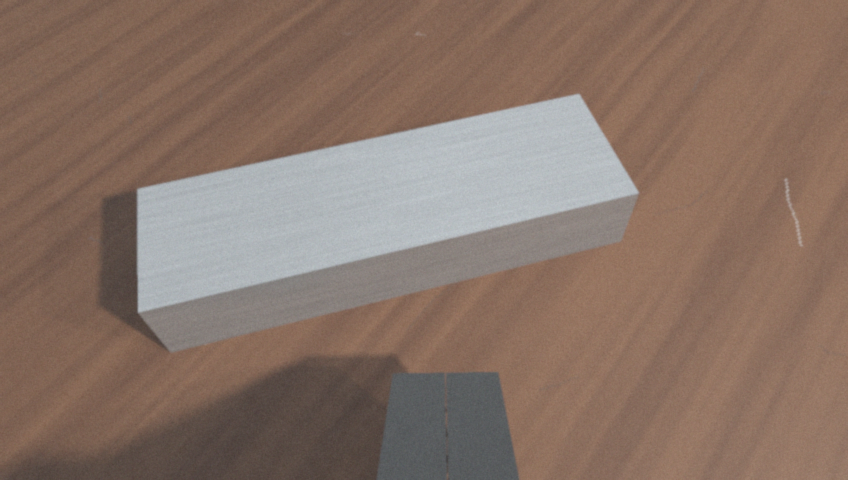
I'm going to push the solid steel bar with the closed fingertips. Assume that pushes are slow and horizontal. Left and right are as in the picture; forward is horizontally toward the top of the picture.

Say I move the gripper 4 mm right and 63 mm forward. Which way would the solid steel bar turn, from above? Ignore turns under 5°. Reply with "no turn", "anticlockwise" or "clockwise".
anticlockwise
